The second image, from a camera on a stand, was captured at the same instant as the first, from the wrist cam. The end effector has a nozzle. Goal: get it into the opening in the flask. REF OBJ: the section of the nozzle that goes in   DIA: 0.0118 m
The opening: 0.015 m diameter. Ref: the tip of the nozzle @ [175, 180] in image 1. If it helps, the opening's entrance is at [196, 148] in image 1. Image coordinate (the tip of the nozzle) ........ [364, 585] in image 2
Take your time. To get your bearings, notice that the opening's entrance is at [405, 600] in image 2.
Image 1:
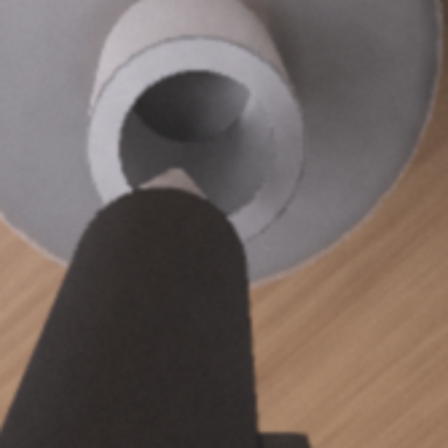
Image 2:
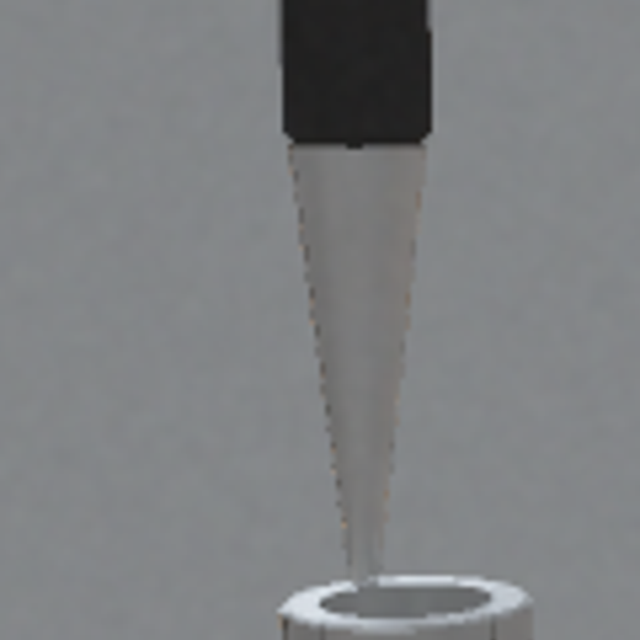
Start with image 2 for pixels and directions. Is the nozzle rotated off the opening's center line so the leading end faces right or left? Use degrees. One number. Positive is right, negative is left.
-2
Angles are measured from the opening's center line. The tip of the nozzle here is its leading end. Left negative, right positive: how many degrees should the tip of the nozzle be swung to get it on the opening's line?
2°
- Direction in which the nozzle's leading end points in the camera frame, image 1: [0.04, -0.29, 0.96]
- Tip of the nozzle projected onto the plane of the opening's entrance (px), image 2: [365, 602]
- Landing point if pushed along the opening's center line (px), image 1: [175, 177]
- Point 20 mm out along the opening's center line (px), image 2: [395, 370]
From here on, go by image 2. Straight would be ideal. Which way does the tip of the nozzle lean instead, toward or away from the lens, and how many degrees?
Toward the lens, 4°
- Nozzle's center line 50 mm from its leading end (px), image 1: [154, 312]
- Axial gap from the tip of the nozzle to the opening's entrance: 1.5 mm
